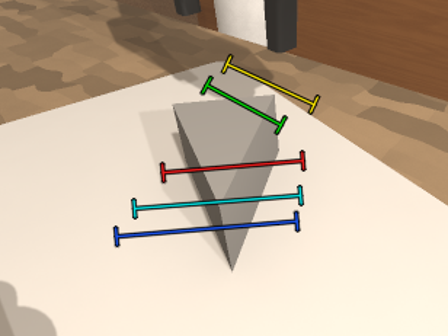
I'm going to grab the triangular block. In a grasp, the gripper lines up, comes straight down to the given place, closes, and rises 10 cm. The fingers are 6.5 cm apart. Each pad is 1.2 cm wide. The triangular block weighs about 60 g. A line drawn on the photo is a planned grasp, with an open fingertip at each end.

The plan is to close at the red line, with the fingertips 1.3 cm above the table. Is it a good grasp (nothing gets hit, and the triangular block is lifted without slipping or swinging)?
Yes.
